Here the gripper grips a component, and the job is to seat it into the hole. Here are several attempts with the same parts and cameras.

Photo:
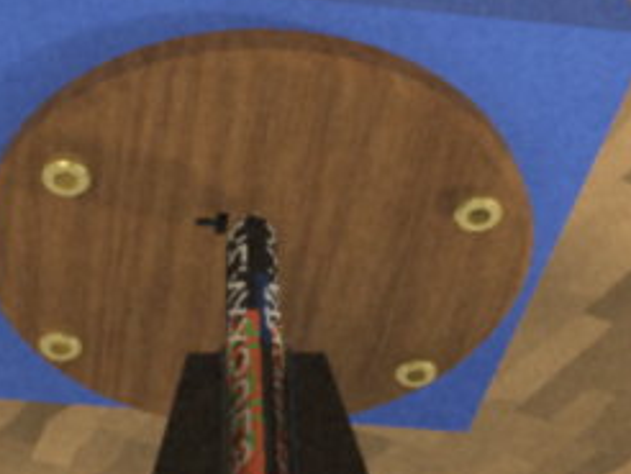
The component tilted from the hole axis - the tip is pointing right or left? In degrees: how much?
0°
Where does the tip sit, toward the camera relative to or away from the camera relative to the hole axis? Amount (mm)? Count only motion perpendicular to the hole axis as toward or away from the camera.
toward, 3 mm
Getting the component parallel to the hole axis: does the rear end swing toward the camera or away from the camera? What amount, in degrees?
away, 1°
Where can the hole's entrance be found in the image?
[211, 222]

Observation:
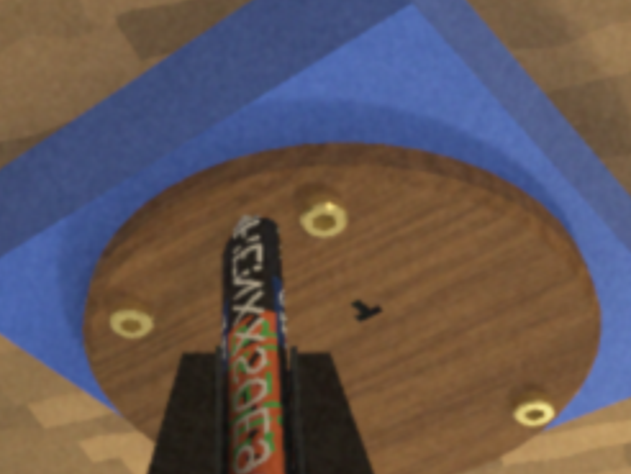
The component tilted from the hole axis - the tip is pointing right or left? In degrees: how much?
left, 2°
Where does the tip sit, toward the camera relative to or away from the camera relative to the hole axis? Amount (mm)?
toward, 23 mm
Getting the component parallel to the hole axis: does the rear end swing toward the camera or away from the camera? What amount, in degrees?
0°
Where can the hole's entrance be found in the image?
[363, 309]

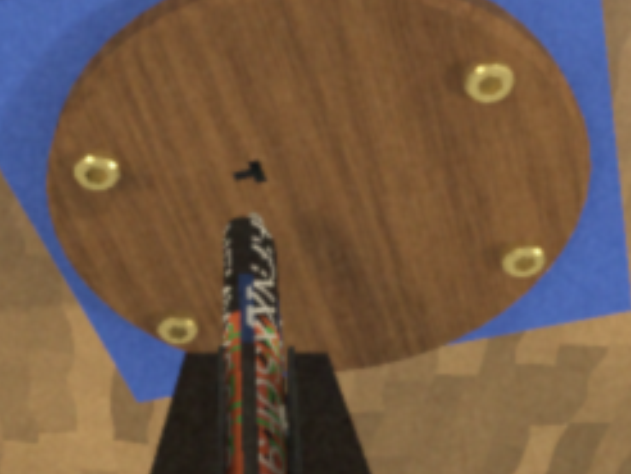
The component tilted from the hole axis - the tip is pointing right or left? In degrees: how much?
0°
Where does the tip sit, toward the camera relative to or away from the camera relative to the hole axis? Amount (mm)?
0 mm
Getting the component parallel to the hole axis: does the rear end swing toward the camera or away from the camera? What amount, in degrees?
0°
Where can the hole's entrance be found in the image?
[248, 173]
